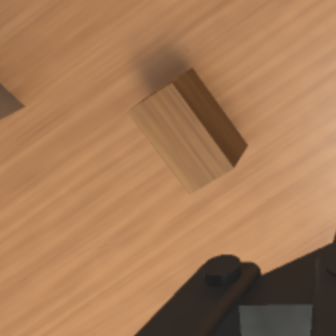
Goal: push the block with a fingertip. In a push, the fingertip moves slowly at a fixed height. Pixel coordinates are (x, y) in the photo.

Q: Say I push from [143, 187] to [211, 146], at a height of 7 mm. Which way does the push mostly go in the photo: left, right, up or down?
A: right

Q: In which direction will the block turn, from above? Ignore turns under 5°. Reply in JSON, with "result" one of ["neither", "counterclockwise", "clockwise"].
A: {"result": "counterclockwise"}
